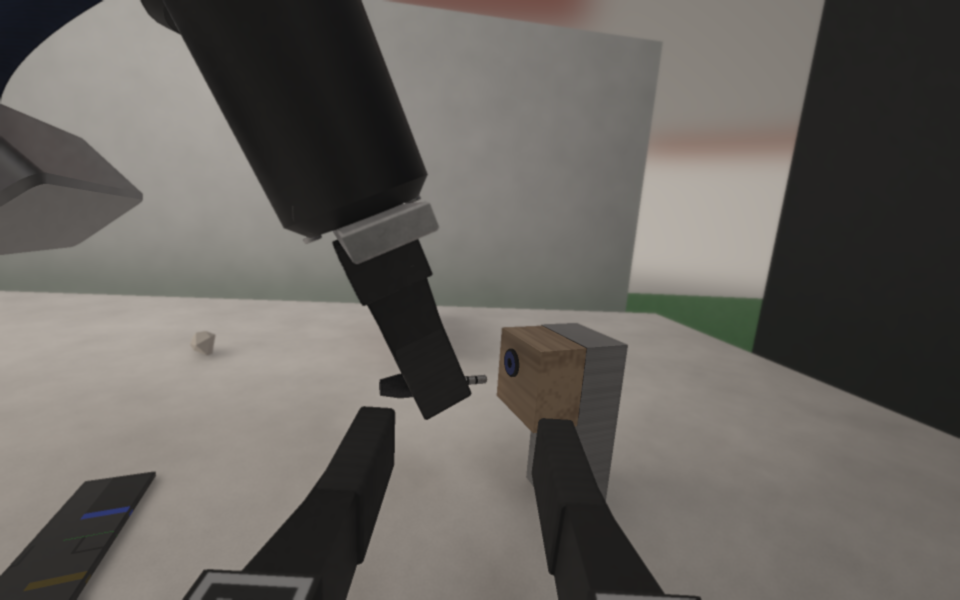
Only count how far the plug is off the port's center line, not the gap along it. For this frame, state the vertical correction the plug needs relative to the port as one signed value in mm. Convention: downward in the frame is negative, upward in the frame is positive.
+5.4 mm
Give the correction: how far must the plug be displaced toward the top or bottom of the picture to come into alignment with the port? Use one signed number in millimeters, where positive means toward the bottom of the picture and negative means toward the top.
-5.4 mm
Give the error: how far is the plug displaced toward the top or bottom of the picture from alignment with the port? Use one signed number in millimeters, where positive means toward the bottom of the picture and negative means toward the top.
+5.4 mm
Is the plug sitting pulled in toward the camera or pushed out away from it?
Pushed out away from the camera, 5.5 mm.
